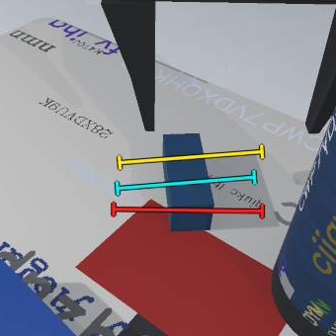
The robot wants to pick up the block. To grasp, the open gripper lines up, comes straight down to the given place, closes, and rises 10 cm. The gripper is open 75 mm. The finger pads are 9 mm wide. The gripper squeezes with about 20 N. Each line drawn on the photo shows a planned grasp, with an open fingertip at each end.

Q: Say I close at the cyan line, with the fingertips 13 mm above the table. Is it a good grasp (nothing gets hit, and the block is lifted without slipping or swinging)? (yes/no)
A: yes
